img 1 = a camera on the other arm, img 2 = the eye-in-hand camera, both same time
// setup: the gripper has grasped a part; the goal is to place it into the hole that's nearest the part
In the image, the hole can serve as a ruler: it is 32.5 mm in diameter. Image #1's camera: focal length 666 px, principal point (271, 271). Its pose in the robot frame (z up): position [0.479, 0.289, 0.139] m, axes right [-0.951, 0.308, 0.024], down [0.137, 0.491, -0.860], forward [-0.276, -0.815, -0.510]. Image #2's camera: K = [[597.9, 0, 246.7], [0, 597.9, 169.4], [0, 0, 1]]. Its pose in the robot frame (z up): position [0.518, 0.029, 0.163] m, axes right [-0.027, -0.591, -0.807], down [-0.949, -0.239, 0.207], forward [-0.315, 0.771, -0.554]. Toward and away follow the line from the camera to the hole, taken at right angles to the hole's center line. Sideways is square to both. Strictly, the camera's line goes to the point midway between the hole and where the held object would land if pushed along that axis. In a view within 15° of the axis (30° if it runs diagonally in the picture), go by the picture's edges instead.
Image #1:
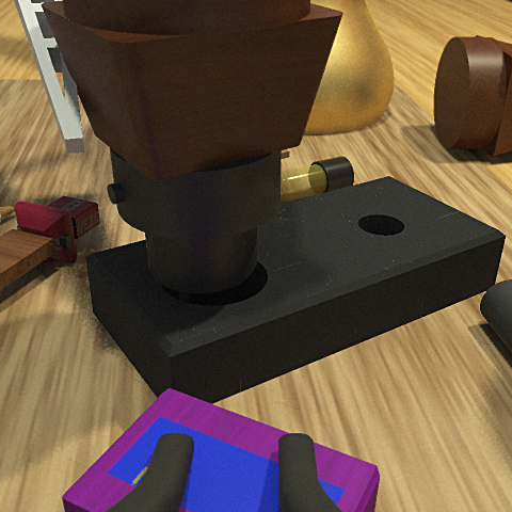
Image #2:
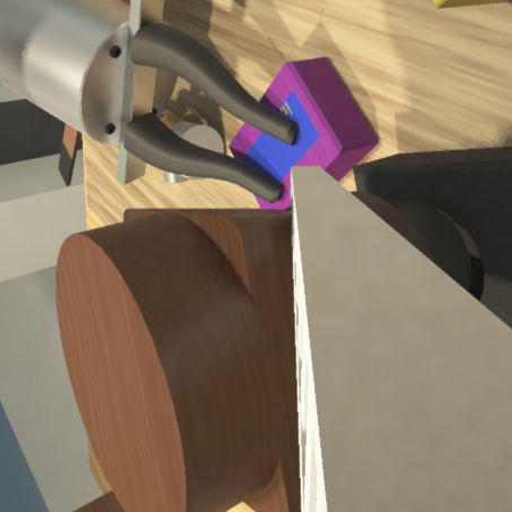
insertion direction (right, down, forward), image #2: [0.81, -0.21, 0.55]
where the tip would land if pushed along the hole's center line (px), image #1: (203, 277)
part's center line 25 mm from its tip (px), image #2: (356, 283)
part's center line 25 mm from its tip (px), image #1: (199, 187)
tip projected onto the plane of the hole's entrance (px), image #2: (432, 252)
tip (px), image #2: (422, 256)
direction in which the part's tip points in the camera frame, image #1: [-0.01, 0.85, 0.53]

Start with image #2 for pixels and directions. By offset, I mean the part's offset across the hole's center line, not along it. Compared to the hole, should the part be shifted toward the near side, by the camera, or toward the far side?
Toward the far side, 2 mm.

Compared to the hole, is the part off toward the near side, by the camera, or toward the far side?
Toward the near side, 2 mm.
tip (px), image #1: (203, 265)
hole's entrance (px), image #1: (213, 275)
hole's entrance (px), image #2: (431, 262)
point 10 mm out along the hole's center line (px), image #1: (213, 246)
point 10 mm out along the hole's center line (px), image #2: (407, 273)
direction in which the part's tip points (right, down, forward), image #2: [0.81, -0.18, 0.55]
